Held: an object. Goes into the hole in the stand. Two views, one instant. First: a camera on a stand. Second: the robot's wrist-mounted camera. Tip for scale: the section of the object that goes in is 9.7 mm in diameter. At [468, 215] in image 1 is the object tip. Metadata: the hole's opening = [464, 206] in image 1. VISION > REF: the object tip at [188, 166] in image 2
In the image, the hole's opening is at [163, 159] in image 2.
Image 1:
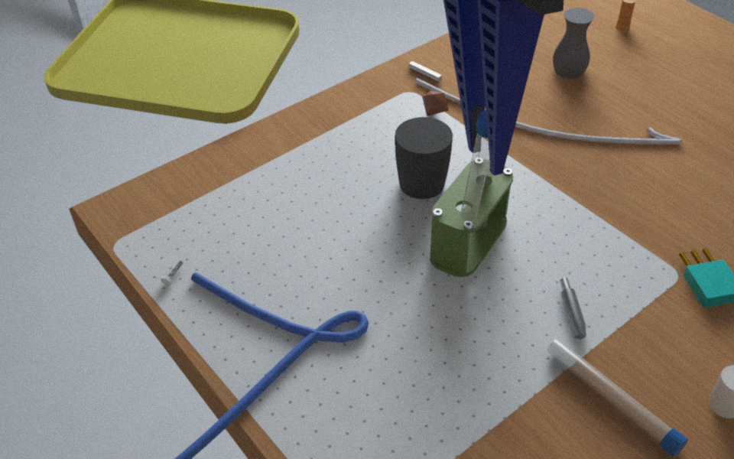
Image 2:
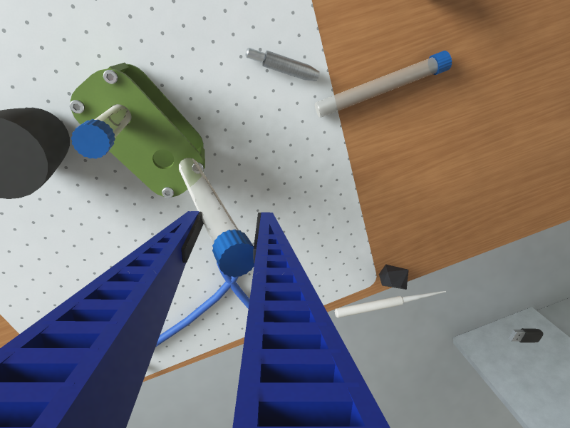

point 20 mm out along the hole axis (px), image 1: [466, 181]
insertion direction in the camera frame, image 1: [0.02, 0.70, 0.71]
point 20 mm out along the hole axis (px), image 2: [159, 172]
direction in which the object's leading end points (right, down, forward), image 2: [-0.39, -0.43, 0.81]
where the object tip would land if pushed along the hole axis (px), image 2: [188, 164]
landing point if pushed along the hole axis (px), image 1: [468, 220]

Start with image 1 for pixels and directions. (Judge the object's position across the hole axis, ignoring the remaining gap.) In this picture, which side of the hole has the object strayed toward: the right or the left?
It has strayed toward the right.

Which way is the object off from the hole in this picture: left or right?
right

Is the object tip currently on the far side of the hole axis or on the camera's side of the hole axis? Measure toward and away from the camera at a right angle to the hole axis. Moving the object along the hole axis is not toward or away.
camera's side

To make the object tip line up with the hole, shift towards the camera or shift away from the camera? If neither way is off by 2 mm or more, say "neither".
away

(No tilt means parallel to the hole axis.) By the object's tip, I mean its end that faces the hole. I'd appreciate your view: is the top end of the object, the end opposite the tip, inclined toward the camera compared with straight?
Yes

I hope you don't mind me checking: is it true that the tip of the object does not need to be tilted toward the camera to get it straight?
No

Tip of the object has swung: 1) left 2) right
1

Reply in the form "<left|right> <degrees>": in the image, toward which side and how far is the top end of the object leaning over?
right 4.0

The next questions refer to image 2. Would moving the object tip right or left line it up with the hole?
left
